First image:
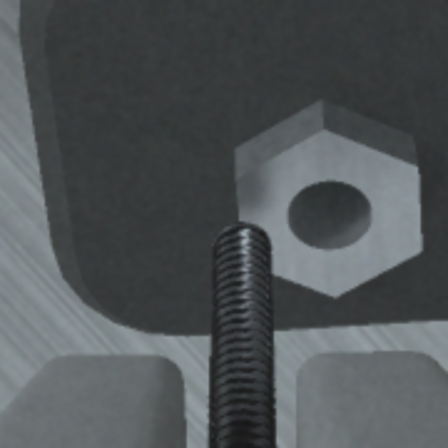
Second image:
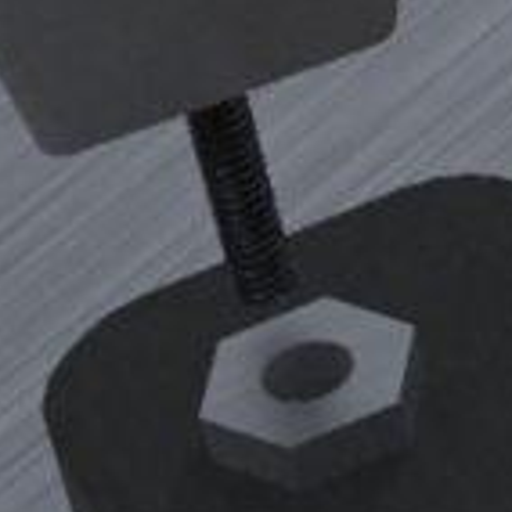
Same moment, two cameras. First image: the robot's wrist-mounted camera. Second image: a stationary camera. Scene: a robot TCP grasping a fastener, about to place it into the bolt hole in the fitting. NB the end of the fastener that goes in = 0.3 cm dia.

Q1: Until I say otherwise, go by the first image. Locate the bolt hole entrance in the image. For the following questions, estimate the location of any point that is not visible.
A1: x=329, y=215
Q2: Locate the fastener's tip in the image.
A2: x=242, y=244
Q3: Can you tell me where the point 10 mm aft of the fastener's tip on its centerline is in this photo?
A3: x=242, y=388
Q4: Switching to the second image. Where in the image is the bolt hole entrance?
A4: x=307, y=371
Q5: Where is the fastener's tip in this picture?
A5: x=266, y=288
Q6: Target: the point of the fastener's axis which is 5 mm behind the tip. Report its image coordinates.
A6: x=242, y=201
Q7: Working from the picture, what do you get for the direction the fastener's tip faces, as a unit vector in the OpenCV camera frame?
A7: [0.14, 0.83, 0.54]
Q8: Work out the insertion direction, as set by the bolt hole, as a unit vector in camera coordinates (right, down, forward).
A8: [0.14, 0.83, 0.54]
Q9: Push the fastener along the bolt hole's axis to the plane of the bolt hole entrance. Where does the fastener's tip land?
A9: x=275, y=320
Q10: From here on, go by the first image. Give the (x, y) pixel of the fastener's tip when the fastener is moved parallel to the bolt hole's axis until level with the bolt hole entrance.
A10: x=242, y=220
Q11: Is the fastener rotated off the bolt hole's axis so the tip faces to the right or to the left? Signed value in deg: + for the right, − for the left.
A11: 0
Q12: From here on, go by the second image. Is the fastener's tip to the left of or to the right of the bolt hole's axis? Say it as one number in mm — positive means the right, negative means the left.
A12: -0.8
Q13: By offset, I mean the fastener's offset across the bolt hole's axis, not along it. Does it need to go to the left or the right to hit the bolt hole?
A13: right
